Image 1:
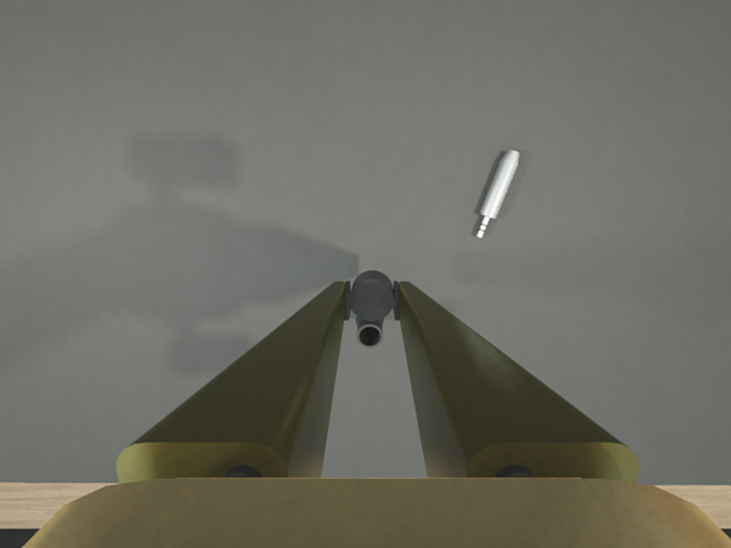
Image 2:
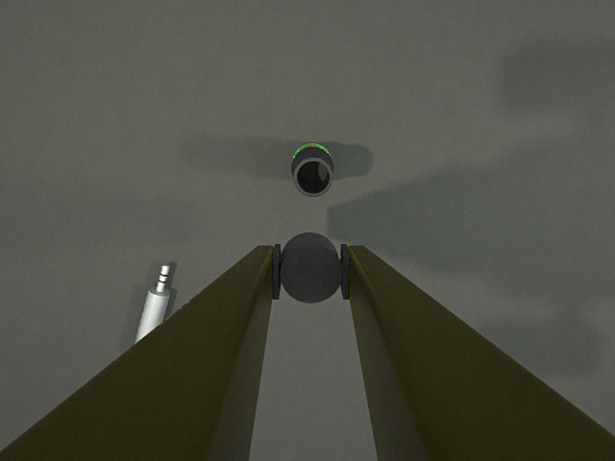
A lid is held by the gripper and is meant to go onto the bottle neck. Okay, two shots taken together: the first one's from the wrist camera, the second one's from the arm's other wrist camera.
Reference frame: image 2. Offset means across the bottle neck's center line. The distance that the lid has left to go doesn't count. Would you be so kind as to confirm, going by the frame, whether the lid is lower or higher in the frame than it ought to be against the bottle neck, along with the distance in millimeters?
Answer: Lower, 29.4 mm
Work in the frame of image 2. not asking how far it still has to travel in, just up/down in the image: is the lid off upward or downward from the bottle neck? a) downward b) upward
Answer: a
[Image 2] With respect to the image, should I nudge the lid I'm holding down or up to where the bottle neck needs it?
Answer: up
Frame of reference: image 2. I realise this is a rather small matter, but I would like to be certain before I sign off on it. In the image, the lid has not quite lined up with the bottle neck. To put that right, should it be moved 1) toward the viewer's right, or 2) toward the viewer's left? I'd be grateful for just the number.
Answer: 1
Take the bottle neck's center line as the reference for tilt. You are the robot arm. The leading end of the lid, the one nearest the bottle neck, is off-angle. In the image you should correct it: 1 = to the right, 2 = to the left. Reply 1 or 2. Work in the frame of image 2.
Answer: 1
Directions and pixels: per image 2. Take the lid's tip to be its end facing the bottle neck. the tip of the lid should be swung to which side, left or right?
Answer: right
